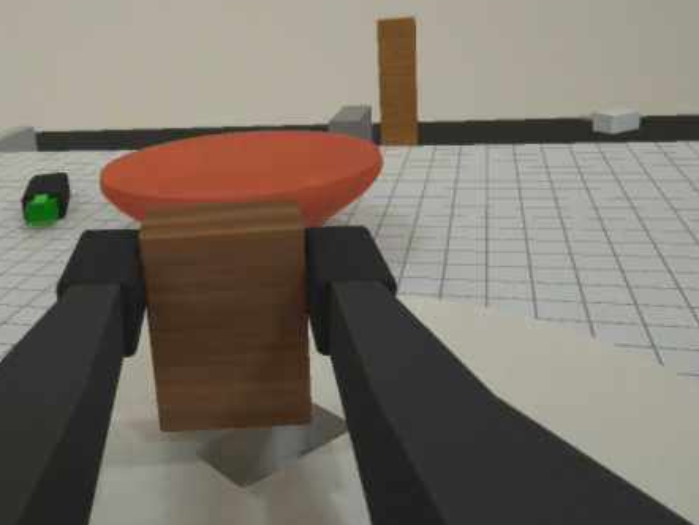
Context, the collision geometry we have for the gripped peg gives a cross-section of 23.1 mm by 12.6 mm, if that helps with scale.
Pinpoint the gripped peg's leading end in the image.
(234, 403)

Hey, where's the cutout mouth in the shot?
(275, 438)

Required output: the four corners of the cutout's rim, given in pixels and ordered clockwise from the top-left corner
(191, 451), (301, 396), (357, 426), (242, 490)

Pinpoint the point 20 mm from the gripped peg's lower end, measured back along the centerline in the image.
(226, 289)

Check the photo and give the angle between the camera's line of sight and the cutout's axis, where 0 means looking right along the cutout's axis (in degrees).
57.1°

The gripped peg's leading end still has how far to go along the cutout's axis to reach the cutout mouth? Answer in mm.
6.2 mm

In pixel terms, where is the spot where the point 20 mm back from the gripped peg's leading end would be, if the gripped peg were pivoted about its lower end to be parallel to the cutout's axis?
(224, 285)

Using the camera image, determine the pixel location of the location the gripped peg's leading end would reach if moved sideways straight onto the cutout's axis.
(272, 403)

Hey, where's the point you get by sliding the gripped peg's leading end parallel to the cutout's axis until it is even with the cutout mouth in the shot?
(238, 437)

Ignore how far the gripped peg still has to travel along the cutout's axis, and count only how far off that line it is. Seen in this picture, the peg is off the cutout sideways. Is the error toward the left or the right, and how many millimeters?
Toward the left, 5.9 mm

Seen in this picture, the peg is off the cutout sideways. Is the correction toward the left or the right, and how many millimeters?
Toward the right, 5.9 mm

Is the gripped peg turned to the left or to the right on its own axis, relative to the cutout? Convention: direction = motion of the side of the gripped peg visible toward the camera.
left

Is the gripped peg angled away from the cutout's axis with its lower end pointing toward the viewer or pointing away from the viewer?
away

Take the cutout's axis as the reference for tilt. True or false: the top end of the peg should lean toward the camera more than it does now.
False

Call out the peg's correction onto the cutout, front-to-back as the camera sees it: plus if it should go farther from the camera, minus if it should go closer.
-0.9 mm

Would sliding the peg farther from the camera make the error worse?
Yes
